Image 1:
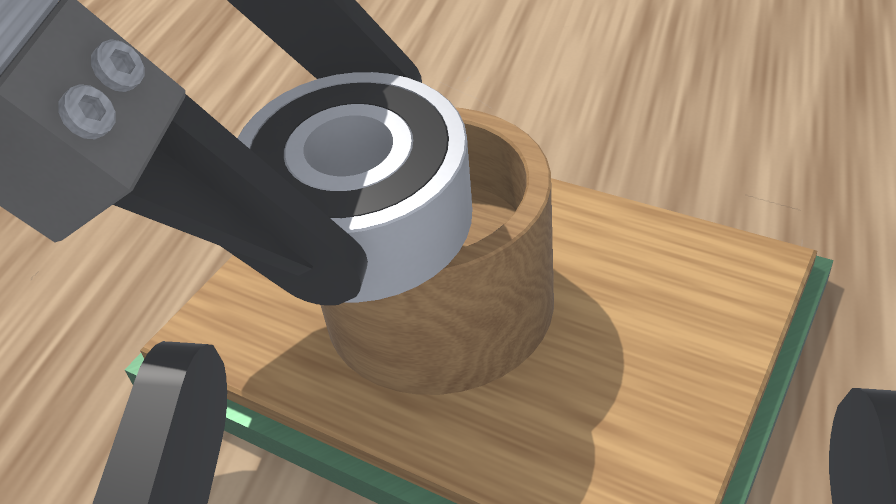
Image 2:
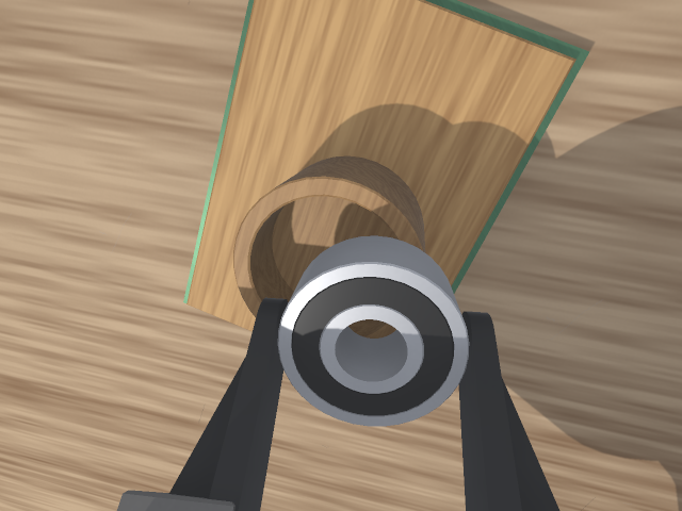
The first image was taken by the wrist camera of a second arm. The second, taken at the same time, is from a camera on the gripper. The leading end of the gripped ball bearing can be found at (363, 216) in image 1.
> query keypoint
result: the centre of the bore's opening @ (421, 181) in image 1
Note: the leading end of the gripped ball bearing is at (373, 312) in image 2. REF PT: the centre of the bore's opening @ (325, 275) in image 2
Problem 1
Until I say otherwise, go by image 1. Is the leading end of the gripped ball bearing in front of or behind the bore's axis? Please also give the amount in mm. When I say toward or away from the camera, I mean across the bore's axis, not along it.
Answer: in front, 8.2 mm
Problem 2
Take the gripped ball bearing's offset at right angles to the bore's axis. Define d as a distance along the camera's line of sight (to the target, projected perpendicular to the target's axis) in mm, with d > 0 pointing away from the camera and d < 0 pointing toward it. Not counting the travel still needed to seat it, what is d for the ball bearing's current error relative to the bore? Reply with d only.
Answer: -8.2
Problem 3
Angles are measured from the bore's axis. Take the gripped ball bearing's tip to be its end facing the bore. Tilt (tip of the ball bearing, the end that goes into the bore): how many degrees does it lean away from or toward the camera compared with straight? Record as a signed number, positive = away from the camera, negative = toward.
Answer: 4.6°
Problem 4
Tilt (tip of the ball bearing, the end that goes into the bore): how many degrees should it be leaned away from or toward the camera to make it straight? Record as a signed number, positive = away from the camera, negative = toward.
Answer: -4.6°
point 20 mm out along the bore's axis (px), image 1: (406, 83)
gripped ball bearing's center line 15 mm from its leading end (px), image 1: (348, 148)
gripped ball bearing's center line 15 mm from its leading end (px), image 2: (371, 349)
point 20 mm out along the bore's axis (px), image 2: (302, 321)
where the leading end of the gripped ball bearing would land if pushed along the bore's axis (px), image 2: (373, 308)
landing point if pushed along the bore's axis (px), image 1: (364, 223)
